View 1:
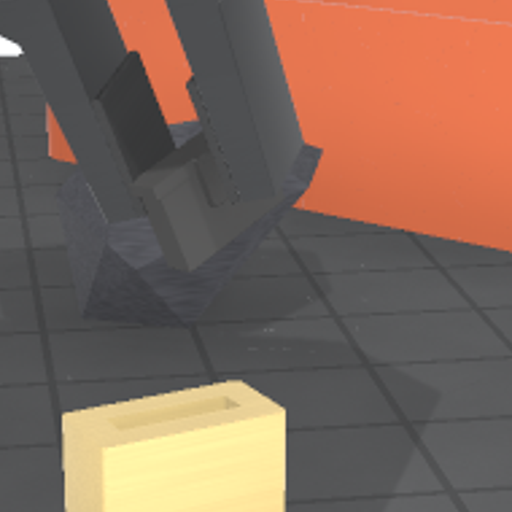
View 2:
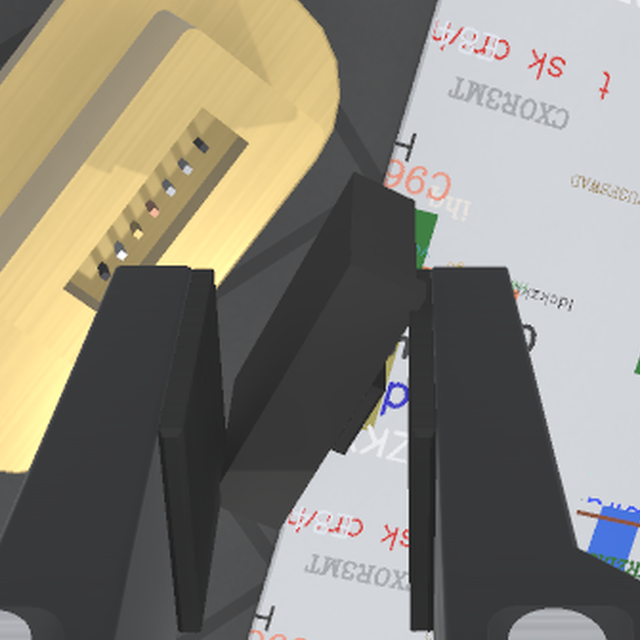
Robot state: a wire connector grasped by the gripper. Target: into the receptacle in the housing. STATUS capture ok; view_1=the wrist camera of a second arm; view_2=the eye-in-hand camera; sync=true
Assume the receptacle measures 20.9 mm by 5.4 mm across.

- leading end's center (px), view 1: (228, 234)
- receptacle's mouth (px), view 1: (174, 412)
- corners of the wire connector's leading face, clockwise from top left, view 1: (169, 269), (263, 196), (285, 200), (191, 274)
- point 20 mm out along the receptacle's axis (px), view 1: (172, 289)
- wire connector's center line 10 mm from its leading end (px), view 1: (205, 176)
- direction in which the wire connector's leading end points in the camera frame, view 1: [0.33, 0.82, 0.46]
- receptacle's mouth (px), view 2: (156, 215)
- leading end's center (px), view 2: (321, 291)
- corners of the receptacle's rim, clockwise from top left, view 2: (202, 106), (249, 143), (111, 322), (62, 288)
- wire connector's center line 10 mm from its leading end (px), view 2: (316, 364)
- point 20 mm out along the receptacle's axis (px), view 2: (180, 262)
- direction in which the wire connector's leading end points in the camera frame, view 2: [-0.01, -0.54, 0.84]
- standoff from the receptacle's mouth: 29.9 mm
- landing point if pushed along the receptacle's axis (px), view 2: (259, 217)
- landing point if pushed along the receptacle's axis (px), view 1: (229, 422)
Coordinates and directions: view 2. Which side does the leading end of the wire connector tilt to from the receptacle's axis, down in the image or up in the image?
up
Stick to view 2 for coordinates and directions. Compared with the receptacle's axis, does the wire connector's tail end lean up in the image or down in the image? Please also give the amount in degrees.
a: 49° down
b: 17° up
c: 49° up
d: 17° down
d
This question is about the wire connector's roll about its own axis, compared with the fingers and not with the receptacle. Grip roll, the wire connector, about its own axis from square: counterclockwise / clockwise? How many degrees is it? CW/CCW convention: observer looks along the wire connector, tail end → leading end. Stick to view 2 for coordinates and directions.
28° clockwise
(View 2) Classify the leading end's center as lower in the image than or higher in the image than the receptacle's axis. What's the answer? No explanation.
lower
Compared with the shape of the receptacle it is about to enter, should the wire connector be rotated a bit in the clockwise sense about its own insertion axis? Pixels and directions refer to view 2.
Yes
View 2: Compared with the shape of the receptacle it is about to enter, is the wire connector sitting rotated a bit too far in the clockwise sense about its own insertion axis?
No
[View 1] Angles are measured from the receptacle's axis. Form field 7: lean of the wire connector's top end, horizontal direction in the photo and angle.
Left, 19°
